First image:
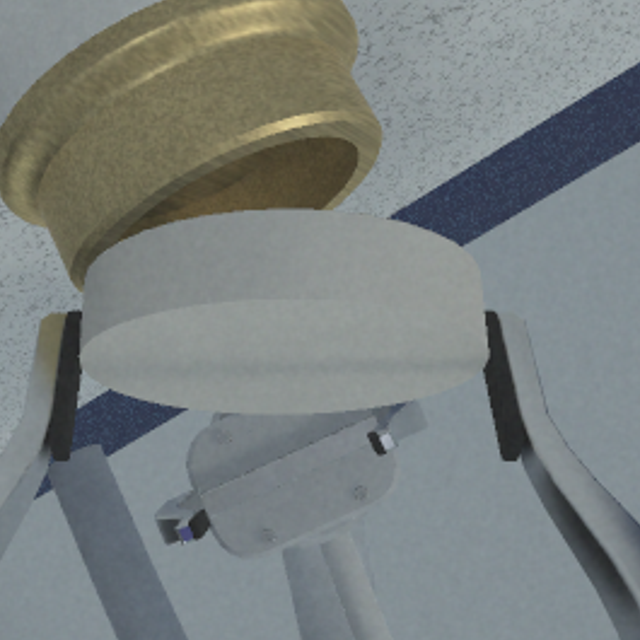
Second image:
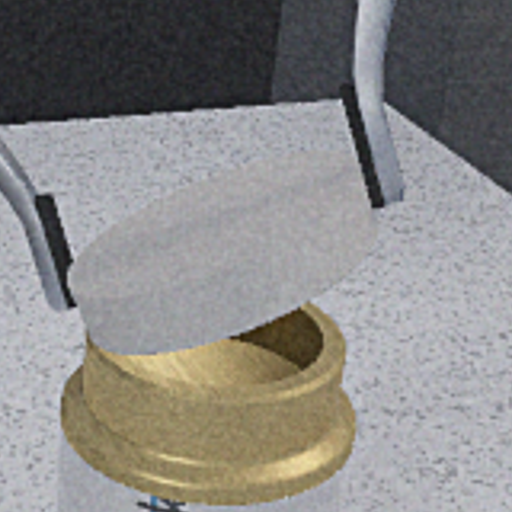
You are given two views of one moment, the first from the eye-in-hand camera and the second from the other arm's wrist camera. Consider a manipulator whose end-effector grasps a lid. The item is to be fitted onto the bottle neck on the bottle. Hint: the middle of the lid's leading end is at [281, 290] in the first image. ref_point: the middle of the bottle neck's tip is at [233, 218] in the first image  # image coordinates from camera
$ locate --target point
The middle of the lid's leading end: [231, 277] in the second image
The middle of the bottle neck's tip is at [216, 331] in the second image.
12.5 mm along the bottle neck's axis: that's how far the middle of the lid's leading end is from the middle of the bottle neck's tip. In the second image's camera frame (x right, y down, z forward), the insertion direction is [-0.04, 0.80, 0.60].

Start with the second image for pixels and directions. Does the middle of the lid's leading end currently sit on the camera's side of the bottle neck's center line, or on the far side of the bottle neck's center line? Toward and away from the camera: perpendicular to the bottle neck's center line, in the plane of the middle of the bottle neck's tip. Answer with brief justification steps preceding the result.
The second image: leading end at [231, 277], bottle neck at [216, 331]
The first image: leading end at [281, 290], bottle neck at [233, 218]
Let g be the gap along the axis, d the offset away from the second image's camera, and s the offset to the right in the second image
s ≈ 1.7 mm
In the second image it looks 10.1 mm out along the axis: 0.88 g + 0.47 d = 10.1
In the first image it looks 12.6 mm out along the axis: 0.95 g - 0.32 d + 0.04 s = 12.6
Solving: g = 12.5 mm, d = -2.0 mm
Answer: Camera's side

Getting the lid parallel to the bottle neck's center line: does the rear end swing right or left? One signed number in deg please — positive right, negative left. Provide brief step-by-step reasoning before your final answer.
Leading end at [231, 277]
10 mm back along its center line: [212, 229]
If it were straight, that would be at [236, 228]
The difference has a component of 23.4 px left
At about 5.42 px/mm, that's 23.4 / 5.42 = 4.3 mm
Its rear end leans asin(4.3 / 10) = 25° that way, so its leading end points right
Answer: +25

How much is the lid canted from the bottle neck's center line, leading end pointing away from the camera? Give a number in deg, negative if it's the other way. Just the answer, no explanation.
-5

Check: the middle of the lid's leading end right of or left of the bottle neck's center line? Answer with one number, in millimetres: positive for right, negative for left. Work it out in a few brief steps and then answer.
Leading end at [231, 277], bottle neck at [216, 331]
Gap along the axis ≈ 12.5 mm
Pushed straight on, it lands at [224, 336]
Its miss has a component of 8.8 px right
Scale that way ≈ 5.15 px/mm
Offset = 8.8 / 5.15 = 1.7 mm
Answer: +1.7
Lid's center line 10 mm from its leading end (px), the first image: [282, 355]
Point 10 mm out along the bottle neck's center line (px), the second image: [221, 284]
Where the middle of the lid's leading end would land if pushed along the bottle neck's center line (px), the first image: [244, 218]
